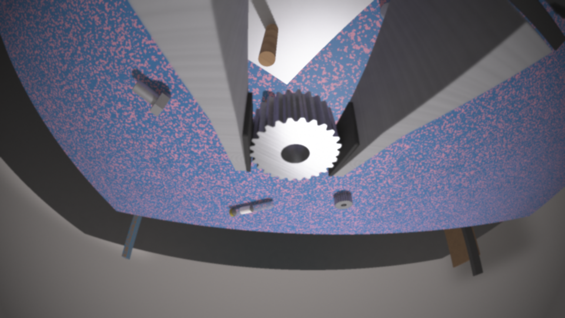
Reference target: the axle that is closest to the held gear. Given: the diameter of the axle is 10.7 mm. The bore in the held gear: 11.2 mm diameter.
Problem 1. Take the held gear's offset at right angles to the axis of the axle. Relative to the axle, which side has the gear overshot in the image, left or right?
Right

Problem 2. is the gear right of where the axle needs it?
yes

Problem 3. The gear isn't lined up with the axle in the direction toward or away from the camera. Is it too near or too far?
Too far

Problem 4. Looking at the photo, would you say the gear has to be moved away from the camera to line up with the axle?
No
